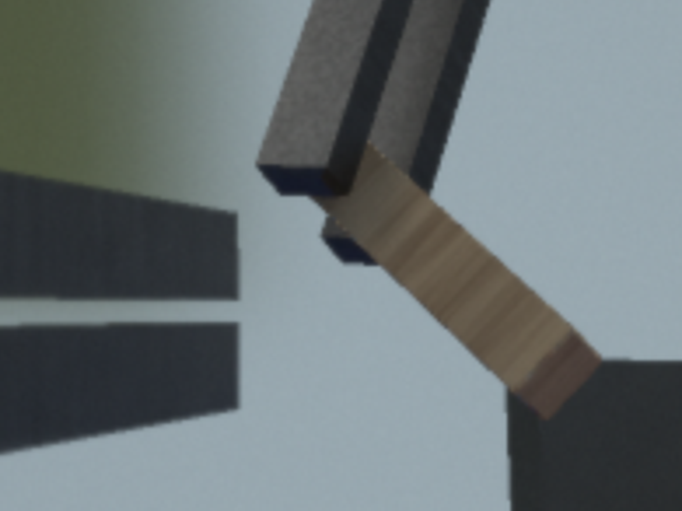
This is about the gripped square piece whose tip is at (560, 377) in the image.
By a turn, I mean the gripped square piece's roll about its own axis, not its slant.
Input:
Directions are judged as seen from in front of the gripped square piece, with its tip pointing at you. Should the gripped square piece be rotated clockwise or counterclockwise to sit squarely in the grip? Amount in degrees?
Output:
clockwise, 4°
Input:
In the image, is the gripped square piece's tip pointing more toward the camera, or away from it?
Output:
toward
